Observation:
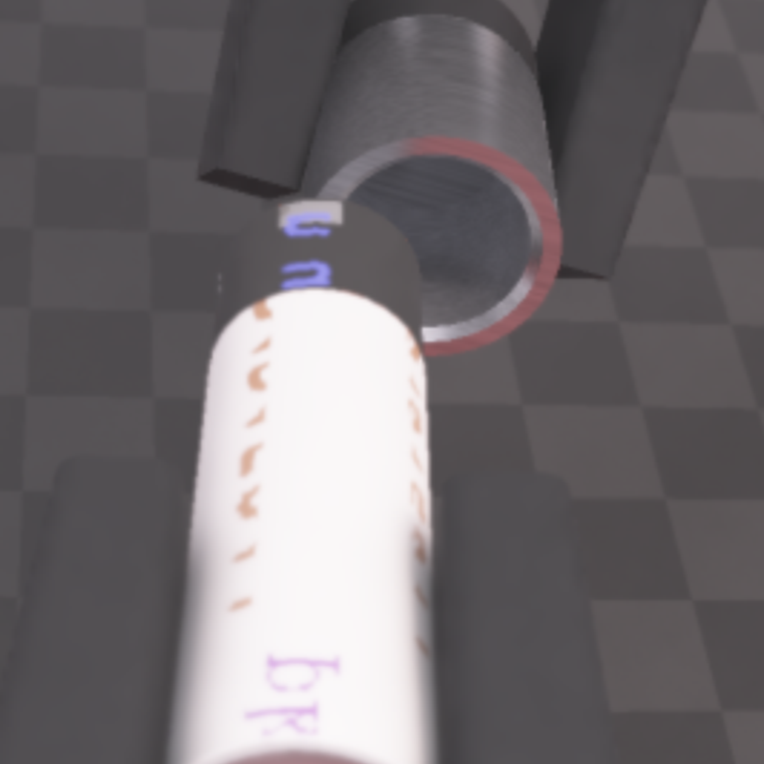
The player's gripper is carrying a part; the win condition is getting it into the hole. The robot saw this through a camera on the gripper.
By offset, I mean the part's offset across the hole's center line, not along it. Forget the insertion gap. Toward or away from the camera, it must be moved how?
Away from the camera

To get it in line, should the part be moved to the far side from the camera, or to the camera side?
To the far side from the camera, 4.5 mm.

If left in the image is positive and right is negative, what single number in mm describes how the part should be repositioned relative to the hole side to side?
-8.2 mm
